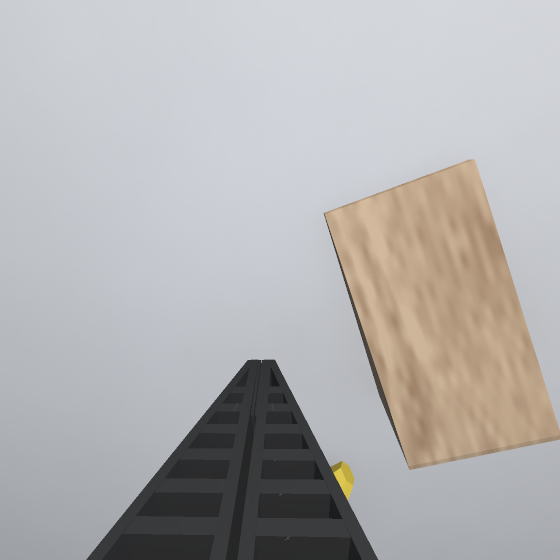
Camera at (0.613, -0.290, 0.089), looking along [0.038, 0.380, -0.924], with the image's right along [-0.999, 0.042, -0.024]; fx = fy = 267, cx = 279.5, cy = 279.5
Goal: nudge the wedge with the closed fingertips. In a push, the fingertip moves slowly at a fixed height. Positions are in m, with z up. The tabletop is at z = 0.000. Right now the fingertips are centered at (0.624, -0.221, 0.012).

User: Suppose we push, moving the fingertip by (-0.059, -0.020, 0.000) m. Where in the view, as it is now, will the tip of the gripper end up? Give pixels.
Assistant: (436, 322)

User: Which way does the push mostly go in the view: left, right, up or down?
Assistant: right

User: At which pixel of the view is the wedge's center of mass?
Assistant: (435, 341)

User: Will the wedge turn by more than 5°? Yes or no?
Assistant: Yes

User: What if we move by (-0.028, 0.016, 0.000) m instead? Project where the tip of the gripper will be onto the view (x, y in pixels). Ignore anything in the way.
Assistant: (337, 407)
